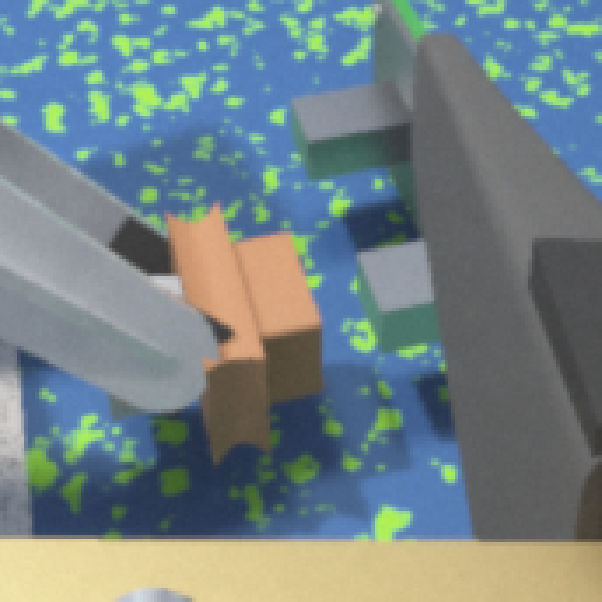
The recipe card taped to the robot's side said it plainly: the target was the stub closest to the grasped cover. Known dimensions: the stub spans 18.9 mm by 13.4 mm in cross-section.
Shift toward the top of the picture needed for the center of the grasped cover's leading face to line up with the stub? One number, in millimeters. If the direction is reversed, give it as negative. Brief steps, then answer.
Leading end at (305, 310), stub at (368, 303)
Gap along the axis ≈ 14.0 mm
Pushed straight on, it lands at (364, 297)
Its miss has a component of 6.9 px toward the top of the picture
Scale that way ≈ 4.5 px/mm
Offset = 6.9 / 4.5 = 1.5 mm
Answer: -1.5
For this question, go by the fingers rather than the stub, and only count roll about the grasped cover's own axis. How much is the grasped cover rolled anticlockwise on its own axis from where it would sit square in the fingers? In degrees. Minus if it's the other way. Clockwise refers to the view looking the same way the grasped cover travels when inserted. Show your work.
Across its leading end, its midline runs from (289, 264) to (322, 360)
Square in the fingers, that would run from (292, 289) to (320, 333)
So it's rolled about 28° clockwise
Answer: -28
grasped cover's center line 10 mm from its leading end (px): (262, 319)
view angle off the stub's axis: 78 deg
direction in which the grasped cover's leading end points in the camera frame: [0.97, -0.17, 0.19]
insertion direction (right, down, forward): [0.97, -0.17, 0.19]
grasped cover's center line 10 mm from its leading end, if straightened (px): (262, 320)
